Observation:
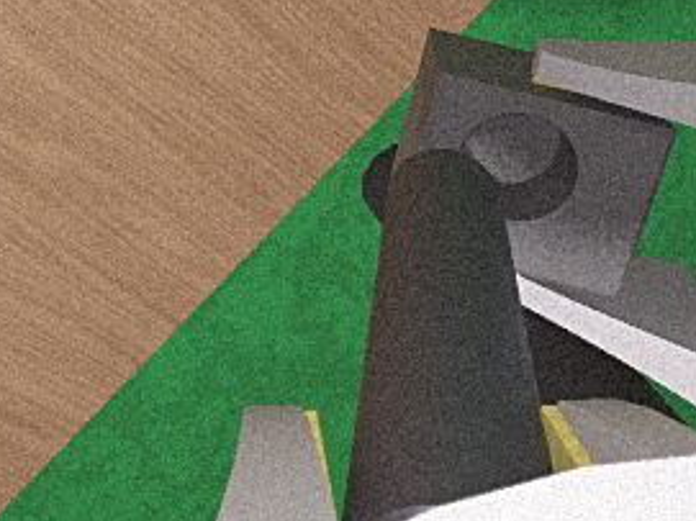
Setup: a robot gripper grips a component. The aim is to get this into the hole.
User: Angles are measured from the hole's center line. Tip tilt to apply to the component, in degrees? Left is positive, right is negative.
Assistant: +3°
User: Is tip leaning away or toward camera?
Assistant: away
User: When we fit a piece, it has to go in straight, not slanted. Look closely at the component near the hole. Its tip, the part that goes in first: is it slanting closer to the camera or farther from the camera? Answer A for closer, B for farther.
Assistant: B
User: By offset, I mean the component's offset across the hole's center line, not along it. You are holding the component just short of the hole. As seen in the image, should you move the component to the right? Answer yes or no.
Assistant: Yes
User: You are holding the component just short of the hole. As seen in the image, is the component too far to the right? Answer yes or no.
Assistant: No
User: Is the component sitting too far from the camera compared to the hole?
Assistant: No
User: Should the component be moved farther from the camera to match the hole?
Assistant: Yes
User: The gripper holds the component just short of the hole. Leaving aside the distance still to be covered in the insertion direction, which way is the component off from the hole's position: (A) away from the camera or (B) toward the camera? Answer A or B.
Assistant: B
